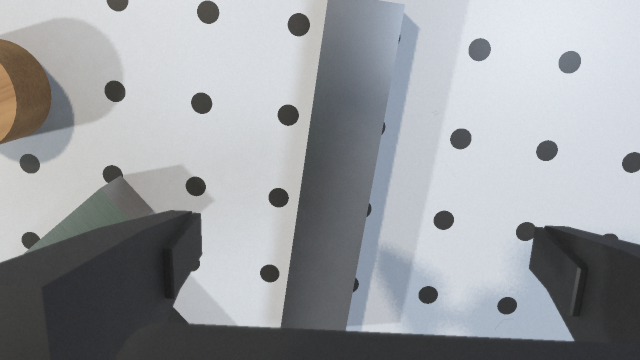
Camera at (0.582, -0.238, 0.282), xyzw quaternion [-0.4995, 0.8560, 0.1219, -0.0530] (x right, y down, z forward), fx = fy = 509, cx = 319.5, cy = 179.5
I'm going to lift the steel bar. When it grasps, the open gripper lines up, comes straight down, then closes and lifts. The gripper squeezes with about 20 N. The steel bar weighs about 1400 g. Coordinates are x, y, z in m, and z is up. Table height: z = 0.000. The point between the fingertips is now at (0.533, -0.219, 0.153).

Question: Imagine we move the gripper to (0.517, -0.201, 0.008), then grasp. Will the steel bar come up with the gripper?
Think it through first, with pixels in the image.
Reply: Open fingertips: (256, 176) and (415, 182)
Their height above the table: 0.008 m
Way in: clear.
The fingers overlap it by 0.017 m from their tips.
Width at the pads: 0.038 m
Once gripped, the pads press on it about 5° from head-on.
Weight: about 1400 g
Center of mass: (336, 181), 0.000 m horizontally from the middle of where it's gripped
The pads can hold that.
Answer: Yes.
